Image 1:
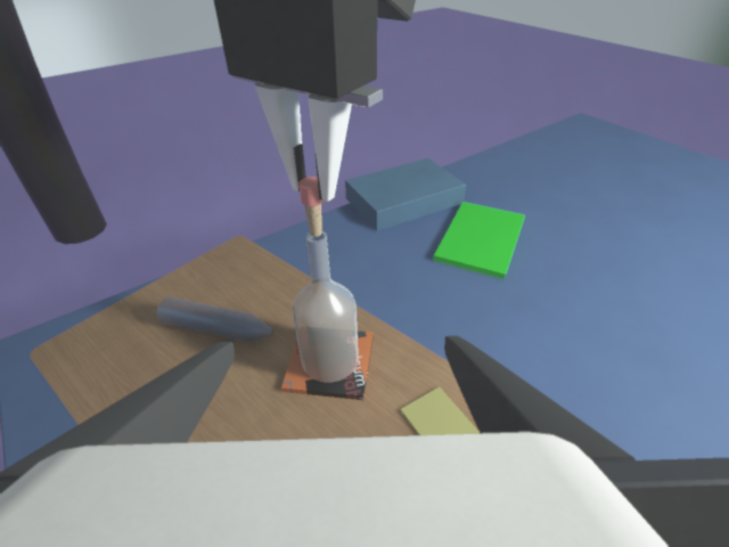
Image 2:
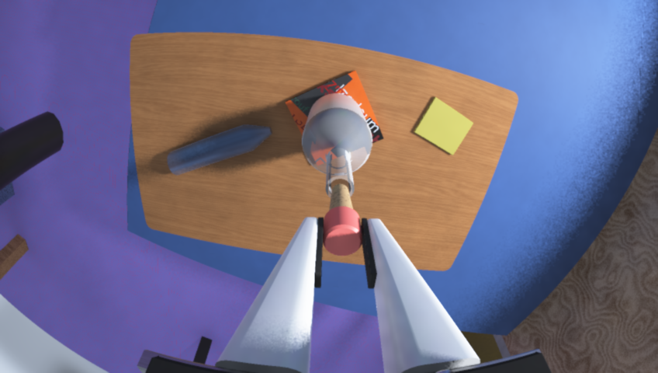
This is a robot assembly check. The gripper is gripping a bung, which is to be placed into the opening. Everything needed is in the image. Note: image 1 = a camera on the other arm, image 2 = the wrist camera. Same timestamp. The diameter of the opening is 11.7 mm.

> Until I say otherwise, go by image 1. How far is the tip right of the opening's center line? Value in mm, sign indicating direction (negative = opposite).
0

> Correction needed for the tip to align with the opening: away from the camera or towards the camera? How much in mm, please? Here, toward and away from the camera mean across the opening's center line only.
0 mm

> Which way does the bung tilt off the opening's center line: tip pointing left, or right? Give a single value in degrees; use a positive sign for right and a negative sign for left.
0
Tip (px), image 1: (315, 233)
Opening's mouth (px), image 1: (316, 236)
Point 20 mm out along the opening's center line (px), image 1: (313, 213)
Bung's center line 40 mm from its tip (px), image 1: (310, 184)
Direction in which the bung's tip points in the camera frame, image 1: [0.02, 0.76, 0.65]
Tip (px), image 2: (340, 191)
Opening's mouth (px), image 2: (339, 188)
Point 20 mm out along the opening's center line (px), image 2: (341, 208)
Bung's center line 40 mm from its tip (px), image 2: (342, 238)
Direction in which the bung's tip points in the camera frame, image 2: [0.01, -0.45, 0.89]
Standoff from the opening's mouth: 3 mm
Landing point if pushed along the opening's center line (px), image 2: (339, 188)
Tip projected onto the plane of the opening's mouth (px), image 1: (316, 236)

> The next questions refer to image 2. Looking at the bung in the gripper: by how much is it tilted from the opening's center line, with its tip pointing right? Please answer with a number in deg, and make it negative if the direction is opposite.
0
